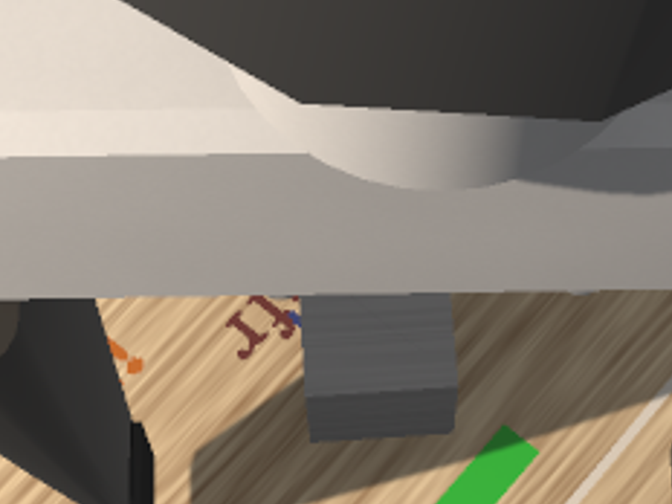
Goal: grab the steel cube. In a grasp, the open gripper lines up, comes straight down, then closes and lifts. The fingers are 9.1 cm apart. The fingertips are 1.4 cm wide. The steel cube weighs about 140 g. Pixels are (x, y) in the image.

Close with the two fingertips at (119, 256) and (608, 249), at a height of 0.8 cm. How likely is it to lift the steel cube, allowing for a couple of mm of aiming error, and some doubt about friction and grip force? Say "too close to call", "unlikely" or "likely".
too close to call
